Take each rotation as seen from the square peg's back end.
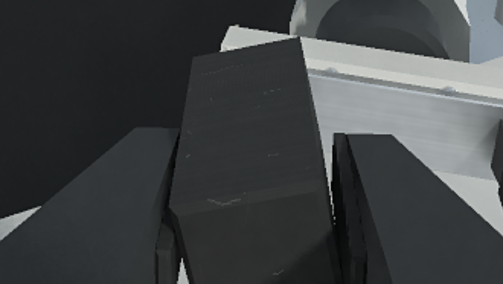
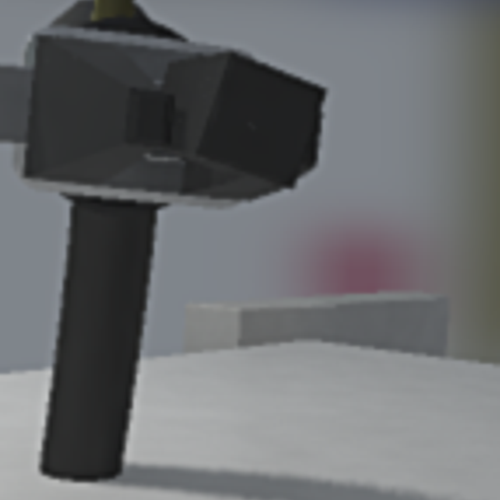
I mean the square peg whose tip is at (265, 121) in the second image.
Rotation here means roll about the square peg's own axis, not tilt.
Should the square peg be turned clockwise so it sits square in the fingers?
Yes
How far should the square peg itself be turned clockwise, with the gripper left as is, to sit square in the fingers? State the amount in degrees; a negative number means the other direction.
13
